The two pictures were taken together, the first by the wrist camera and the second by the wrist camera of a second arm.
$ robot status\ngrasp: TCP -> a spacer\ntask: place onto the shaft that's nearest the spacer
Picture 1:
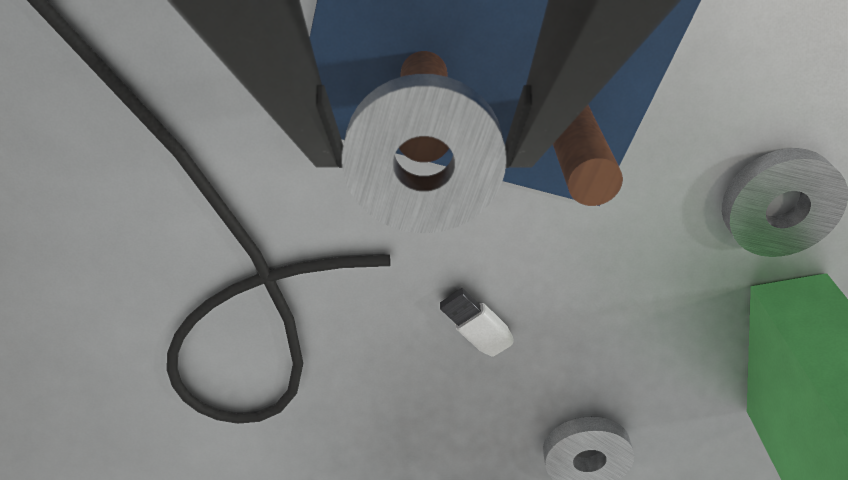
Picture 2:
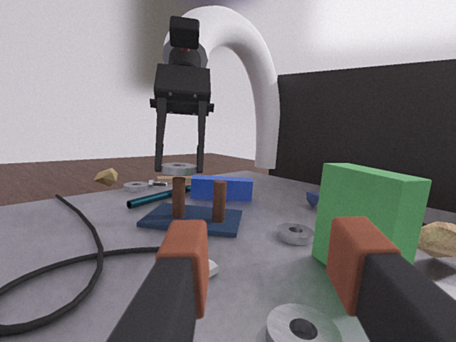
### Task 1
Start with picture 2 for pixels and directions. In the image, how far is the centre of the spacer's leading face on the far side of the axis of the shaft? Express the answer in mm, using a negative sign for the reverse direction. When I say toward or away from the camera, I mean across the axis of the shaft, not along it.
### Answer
-0.3
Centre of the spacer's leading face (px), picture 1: (423,149)
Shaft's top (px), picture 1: (424,137)
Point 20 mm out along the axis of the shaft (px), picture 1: (424,171)
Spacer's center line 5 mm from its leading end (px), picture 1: (423,157)
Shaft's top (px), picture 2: (179,177)
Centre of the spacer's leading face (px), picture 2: (179,172)
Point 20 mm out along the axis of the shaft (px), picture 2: (179,161)
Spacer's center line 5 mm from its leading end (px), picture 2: (179,168)
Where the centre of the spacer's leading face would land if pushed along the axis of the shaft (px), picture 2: (178,178)
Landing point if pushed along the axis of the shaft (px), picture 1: (423,138)

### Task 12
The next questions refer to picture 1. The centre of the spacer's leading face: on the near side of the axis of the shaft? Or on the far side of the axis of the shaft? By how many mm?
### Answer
Far side, 0.3 mm
